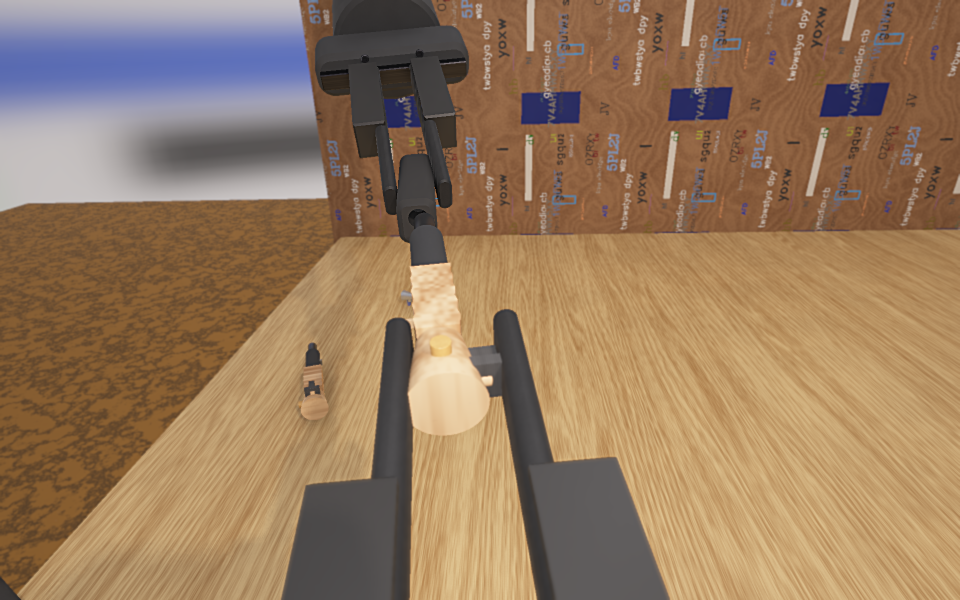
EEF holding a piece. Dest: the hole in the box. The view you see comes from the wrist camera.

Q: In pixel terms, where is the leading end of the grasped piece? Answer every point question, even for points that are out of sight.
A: (424, 221)
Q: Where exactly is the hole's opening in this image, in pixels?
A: (418, 218)
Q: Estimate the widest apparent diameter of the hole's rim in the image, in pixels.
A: 20
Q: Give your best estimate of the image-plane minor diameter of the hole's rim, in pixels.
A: 18
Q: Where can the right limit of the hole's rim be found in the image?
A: (428, 218)
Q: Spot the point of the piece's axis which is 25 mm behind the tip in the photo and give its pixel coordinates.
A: (427, 250)
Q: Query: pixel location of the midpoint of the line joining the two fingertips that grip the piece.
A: (453, 335)
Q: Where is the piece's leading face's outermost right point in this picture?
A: (434, 221)
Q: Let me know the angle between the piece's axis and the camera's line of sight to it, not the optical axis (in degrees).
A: 25
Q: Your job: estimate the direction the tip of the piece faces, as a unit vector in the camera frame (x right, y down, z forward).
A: [-0.13, -0.54, 0.83]
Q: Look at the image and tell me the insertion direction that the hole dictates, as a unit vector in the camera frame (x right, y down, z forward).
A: [-0.09, -0.56, 0.83]
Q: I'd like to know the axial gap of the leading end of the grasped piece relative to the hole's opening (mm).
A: 16
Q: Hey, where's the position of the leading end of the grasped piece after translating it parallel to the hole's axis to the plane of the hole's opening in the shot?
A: (423, 206)
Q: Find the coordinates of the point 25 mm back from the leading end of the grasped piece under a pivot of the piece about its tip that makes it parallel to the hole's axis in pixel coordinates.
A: (425, 251)
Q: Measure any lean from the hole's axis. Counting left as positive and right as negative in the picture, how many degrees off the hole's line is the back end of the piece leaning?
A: -2°
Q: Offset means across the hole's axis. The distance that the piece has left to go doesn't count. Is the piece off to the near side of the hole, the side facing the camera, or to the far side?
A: near
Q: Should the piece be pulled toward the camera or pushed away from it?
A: pushed
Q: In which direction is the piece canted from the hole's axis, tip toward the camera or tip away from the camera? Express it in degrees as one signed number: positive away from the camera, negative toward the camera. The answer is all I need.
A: 1
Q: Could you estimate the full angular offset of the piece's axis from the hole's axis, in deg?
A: 2
